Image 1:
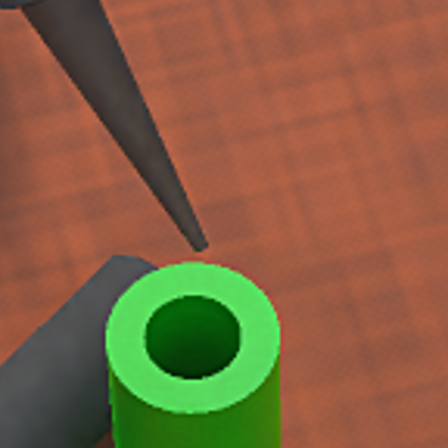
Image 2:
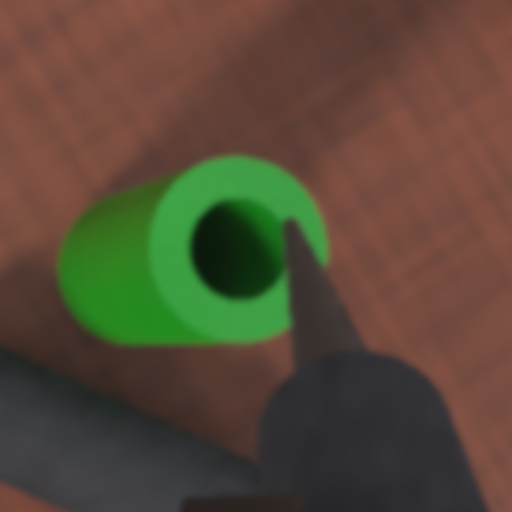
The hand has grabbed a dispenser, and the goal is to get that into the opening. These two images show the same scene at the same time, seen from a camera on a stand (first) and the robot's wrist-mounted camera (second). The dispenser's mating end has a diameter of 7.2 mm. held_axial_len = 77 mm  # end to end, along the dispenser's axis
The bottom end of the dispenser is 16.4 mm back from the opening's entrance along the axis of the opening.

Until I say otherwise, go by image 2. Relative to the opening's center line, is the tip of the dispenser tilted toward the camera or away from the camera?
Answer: Away
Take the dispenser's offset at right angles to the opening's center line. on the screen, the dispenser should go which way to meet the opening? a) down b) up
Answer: a
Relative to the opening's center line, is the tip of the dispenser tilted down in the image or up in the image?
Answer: Up
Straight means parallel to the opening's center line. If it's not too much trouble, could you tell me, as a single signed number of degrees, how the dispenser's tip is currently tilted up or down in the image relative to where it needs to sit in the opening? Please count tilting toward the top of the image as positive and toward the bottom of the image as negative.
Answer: +24°
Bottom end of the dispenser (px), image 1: (201,246)
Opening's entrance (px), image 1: (192,337)
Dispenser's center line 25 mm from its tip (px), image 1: (86,47)
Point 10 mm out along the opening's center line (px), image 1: (189,283)
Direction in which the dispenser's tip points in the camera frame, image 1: [0.43, 0.68, 0.60]
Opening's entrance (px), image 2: (238,249)
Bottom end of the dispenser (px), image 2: (290,224)
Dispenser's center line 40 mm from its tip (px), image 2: (364,473)
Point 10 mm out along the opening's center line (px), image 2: (271,242)
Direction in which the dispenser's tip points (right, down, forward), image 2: [-0.01, -0.31, 0.95]
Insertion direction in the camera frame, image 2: [-0.20, 0.15, 0.97]
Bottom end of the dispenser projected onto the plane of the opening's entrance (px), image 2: (235,236)
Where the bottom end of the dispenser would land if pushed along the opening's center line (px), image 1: (205,337)
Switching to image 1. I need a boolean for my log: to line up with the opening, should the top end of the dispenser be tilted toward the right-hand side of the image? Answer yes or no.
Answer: yes
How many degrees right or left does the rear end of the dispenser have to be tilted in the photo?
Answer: 22° right.
